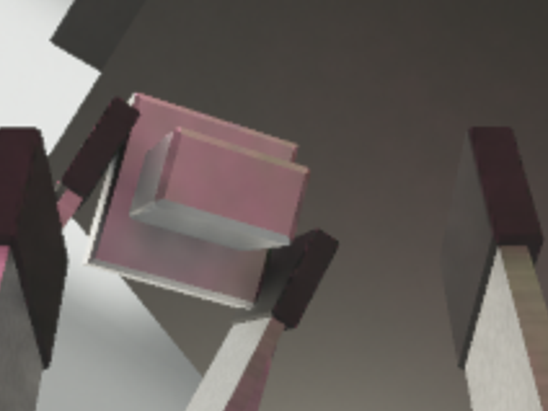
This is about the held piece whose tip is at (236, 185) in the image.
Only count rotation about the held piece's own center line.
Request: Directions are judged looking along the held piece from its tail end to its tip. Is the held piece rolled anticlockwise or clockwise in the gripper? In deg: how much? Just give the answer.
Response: clockwise, 16 degrees
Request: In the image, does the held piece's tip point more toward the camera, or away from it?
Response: toward
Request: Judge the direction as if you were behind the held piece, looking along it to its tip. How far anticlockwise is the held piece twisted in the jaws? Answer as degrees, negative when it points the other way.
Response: -16
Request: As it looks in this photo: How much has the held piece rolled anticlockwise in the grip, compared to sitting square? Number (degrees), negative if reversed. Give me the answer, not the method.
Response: 16
